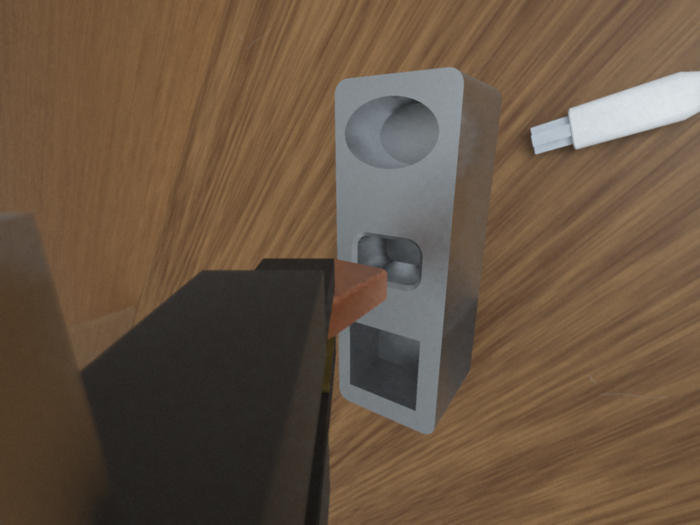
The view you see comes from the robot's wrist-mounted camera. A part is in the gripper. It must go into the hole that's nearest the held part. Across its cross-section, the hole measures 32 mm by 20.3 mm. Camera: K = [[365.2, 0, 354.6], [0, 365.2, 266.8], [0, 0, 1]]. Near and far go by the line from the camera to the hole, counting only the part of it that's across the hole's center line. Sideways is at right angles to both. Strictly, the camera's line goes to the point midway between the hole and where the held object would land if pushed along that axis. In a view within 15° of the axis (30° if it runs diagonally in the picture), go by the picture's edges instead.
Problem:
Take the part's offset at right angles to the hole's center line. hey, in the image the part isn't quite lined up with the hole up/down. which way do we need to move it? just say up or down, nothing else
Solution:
up

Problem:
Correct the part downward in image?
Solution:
No

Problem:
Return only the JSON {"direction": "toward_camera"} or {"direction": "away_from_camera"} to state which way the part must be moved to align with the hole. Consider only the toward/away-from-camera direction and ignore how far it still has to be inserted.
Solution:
{"direction": "away_from_camera"}
